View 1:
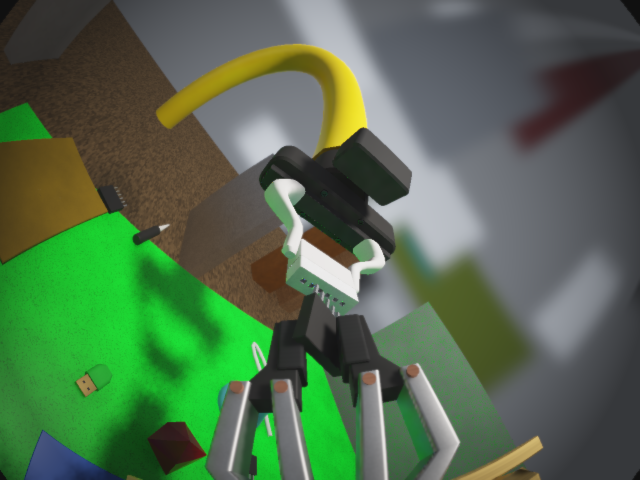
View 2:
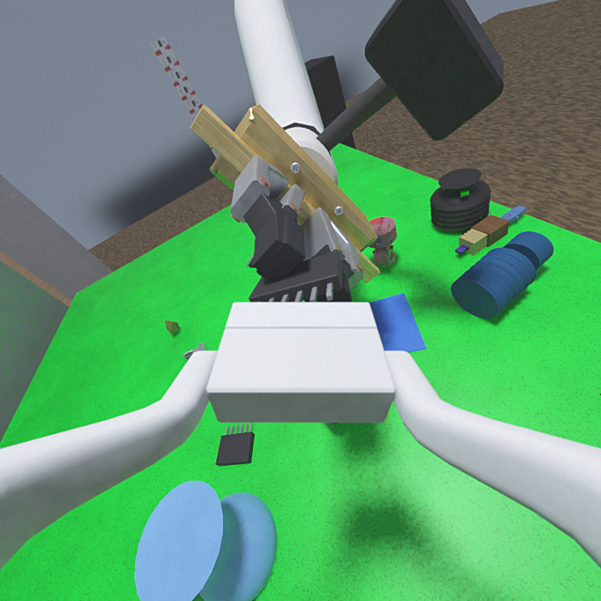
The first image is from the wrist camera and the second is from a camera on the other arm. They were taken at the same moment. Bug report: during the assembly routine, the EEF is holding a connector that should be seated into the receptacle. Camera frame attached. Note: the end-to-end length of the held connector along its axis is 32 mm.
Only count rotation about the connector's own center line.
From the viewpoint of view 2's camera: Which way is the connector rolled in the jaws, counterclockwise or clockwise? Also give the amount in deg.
clockwise, 28°
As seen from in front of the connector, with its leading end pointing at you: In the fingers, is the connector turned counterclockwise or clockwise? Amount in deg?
clockwise, 28°
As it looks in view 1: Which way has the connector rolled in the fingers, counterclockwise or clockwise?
counterclockwise
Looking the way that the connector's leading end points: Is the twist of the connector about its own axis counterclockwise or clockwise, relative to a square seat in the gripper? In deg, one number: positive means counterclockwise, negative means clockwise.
28
